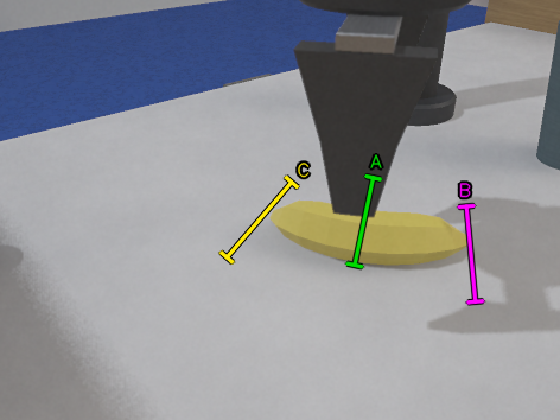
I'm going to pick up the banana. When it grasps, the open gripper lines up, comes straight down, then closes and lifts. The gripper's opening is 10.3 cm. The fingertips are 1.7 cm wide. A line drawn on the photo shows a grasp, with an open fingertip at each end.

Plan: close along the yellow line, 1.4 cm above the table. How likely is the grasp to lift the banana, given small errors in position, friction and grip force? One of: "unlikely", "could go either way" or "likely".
unlikely
